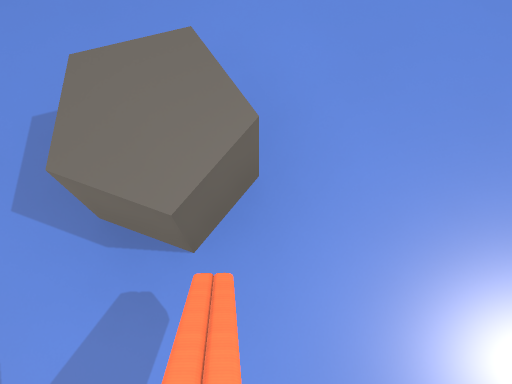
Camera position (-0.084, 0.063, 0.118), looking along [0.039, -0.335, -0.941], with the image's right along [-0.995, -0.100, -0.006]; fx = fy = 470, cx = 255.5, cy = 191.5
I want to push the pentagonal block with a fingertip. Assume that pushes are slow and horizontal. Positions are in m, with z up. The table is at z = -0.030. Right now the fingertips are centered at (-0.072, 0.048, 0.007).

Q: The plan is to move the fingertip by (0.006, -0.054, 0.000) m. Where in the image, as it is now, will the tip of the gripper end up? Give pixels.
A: (219, 89)

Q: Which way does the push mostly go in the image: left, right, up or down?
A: up

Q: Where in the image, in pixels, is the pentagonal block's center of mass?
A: (162, 147)

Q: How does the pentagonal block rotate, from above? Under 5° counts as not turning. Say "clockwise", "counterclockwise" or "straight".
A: counterclockwise

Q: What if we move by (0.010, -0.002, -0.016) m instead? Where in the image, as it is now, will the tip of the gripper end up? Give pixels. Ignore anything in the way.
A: (183, 284)

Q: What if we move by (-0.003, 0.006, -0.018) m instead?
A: (230, 320)

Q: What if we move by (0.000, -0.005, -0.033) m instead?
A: (226, 289)

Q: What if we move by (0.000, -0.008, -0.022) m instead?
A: (225, 273)
